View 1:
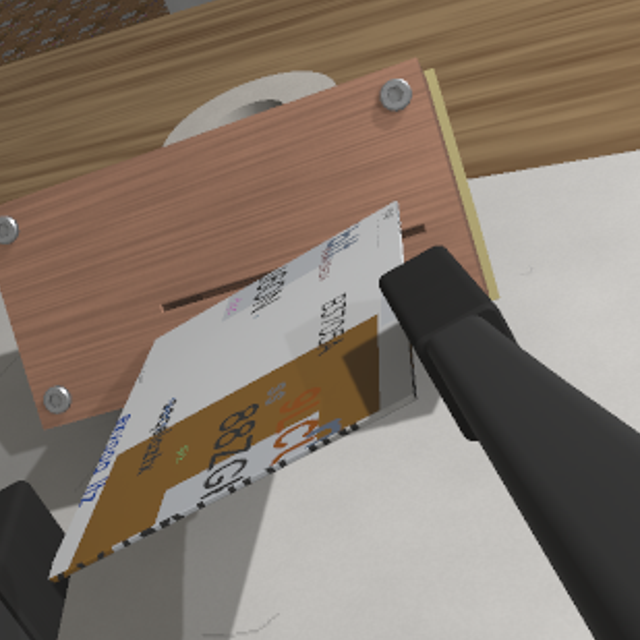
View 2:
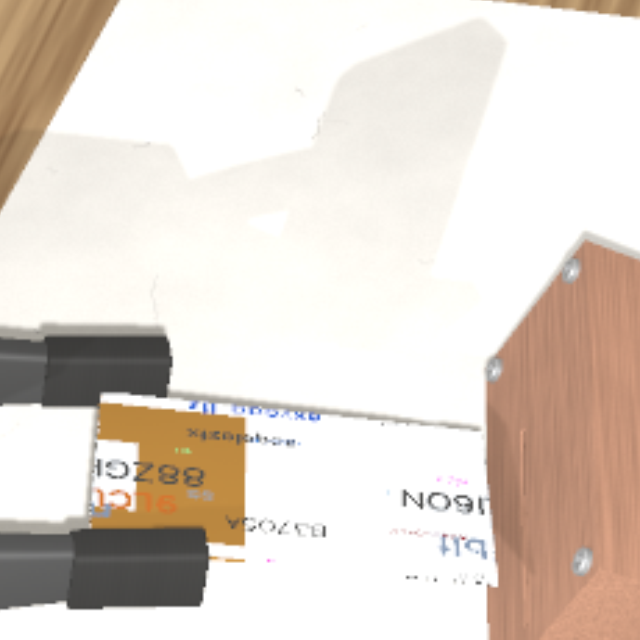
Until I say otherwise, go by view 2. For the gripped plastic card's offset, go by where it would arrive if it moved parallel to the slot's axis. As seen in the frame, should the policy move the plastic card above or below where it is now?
Below
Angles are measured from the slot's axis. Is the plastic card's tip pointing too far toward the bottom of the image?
No
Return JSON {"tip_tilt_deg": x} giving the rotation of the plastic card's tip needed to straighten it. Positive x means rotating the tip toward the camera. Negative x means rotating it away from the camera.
{"tip_tilt_deg": -12}
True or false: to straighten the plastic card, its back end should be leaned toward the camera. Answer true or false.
true
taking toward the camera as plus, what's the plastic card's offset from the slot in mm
-1.1 mm
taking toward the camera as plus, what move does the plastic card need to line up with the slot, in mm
+1.1 mm
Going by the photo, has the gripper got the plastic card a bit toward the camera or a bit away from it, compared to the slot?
A bit away from the camera, 1.1 mm.
